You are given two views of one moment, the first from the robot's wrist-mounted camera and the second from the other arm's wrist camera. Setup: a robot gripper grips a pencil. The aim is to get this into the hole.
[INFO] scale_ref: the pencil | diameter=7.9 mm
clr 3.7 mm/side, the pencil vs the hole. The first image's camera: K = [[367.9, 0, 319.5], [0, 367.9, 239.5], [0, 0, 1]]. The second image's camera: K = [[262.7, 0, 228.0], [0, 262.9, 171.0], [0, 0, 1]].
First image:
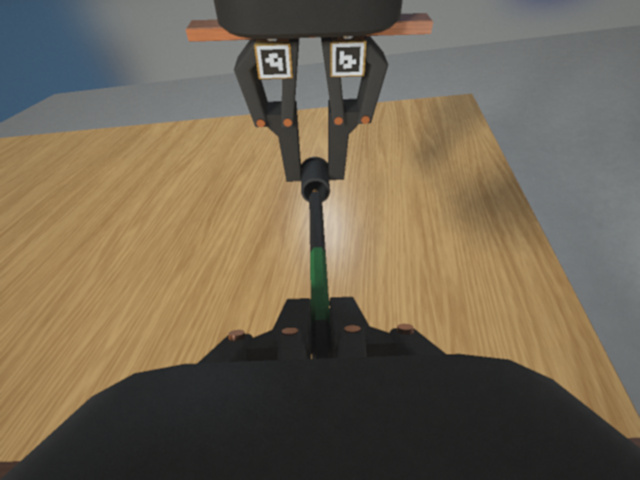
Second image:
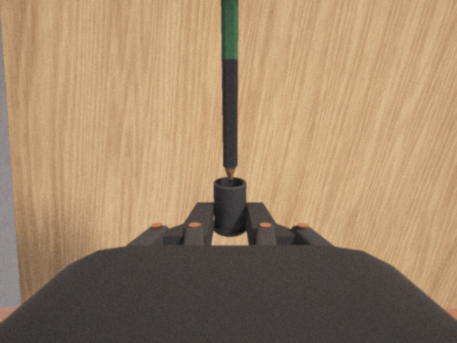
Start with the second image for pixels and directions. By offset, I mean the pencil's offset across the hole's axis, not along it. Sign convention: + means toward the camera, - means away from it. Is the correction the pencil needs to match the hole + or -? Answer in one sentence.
The correction is -.
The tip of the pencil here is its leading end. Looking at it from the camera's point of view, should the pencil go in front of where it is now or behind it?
behind
